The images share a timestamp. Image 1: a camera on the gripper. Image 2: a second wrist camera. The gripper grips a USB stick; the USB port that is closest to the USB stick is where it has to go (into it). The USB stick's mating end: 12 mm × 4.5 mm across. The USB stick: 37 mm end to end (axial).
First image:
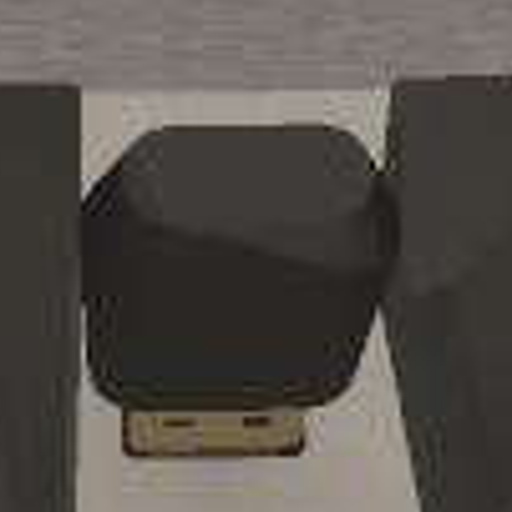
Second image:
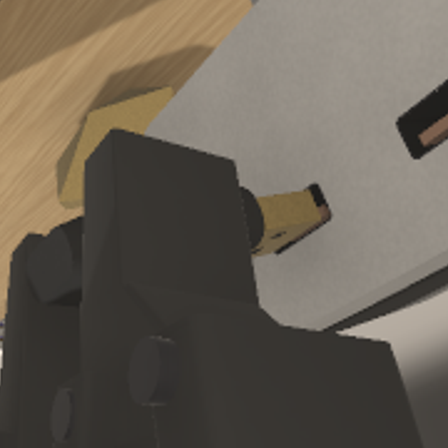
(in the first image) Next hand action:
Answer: It's lined up and straight, so push it straight in.
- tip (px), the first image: (213, 420)
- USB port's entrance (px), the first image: (213, 423)
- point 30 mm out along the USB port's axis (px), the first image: (240, 243)
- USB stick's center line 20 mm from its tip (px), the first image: (228, 310)
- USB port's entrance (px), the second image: (295, 219)
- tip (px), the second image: (289, 222)
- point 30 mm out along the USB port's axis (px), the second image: (113, 252)
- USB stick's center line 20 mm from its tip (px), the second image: (174, 244)
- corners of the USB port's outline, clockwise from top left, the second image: (263, 222), (316, 183), (331, 216), (276, 254)
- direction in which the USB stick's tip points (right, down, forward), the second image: [0.86, -0.13, 0.49]
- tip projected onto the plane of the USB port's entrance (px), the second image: (295, 221)
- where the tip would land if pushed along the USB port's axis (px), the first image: (212, 425)
